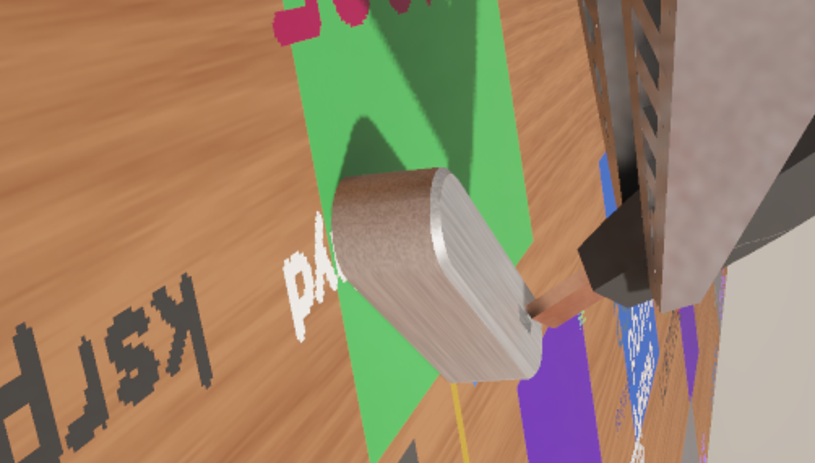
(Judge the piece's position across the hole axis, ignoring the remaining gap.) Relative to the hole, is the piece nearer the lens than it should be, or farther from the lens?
Farther

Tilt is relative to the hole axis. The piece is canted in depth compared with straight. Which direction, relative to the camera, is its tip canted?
Away from the camera

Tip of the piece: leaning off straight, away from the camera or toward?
Away

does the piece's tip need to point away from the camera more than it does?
no

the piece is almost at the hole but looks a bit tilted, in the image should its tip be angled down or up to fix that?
its tip should be angled up.

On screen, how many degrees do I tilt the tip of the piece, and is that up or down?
26°, up
